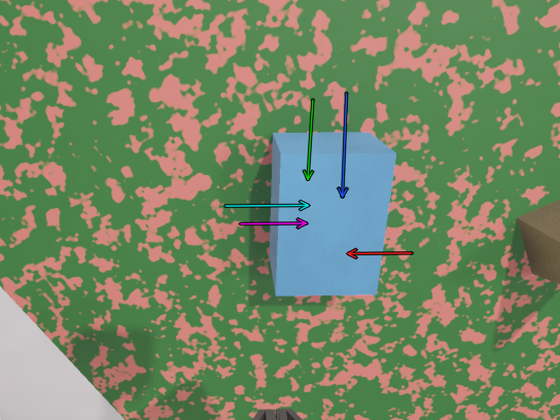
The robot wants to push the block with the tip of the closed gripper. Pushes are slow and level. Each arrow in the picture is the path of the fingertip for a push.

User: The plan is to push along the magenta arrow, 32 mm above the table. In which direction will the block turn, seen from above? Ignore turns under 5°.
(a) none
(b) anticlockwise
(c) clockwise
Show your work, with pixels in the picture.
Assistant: The push goes from (240, 223) to (306, 223).
In the picture, it goes mostly right.
The center of mass is at (323, 212). Projected to the push's height, it's at (329, 223).
The push's line passes through the center of mass.
Pushing right, through the center of mass, slides it with almost no turn.
Answer: a
